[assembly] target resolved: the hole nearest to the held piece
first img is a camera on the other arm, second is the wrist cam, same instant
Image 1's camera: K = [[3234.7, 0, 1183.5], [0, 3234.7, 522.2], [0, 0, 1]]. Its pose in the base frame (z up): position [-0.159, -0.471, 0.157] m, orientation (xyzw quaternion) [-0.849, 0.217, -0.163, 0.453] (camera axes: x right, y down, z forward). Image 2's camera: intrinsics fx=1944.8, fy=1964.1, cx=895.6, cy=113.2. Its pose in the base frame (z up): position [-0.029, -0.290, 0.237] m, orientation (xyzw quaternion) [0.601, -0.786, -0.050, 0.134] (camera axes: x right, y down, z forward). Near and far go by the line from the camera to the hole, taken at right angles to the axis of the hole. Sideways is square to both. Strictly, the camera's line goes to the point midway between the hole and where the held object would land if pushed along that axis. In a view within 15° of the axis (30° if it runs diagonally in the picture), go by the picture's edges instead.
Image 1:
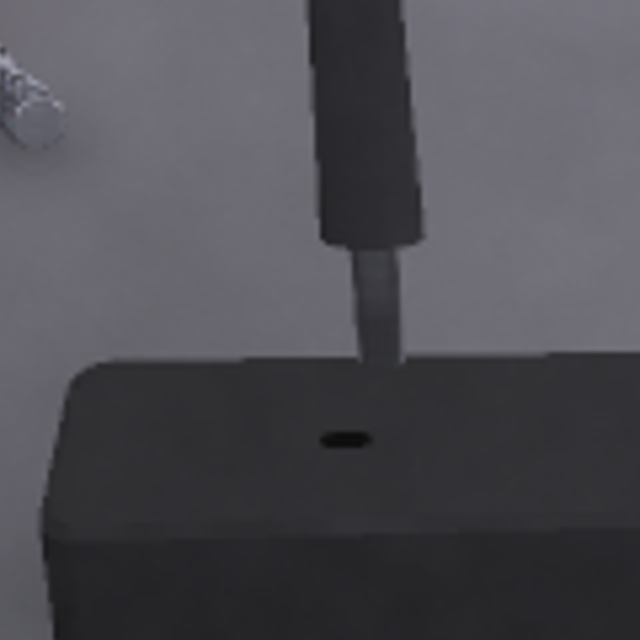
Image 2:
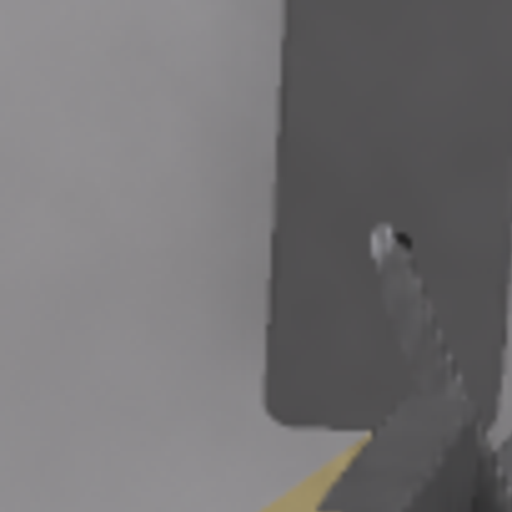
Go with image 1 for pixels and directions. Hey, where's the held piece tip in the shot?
[382, 360]
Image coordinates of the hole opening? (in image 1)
[346, 439]
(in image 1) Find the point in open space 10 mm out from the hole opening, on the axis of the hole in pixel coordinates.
[338, 332]
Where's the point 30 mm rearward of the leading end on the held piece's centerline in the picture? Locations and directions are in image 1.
[359, 63]
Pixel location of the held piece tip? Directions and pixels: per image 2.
[381, 240]
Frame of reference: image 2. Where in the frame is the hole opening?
[399, 250]
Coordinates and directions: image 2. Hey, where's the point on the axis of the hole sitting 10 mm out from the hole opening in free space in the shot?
[390, 278]
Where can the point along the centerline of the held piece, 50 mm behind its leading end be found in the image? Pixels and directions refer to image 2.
[452, 414]
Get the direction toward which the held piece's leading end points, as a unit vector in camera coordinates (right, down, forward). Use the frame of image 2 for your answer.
[-0.36, -0.25, 0.90]
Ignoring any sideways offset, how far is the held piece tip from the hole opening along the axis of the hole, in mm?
6 mm
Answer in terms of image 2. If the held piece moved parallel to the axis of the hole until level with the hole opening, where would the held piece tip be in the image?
[387, 223]
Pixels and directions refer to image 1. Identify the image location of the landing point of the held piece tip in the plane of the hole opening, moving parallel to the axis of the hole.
[386, 428]
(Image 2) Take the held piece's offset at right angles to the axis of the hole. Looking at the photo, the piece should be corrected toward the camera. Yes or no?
No
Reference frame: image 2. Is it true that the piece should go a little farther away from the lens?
Yes
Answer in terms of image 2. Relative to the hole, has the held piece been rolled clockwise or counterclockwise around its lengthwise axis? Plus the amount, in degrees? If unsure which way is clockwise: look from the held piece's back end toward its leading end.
Hard to tell from this view: somewhere between 25° clockwise and 12° counterclockwise. I'd look again from closer, or from another side.
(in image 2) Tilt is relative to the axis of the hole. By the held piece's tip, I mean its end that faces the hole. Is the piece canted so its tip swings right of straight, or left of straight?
Left
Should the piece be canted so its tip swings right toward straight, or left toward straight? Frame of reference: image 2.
Right
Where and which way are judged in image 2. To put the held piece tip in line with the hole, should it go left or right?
right
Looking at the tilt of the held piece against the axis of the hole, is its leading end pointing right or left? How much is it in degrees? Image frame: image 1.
right, 1°
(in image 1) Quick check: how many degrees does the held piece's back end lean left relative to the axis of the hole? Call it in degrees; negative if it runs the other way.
1
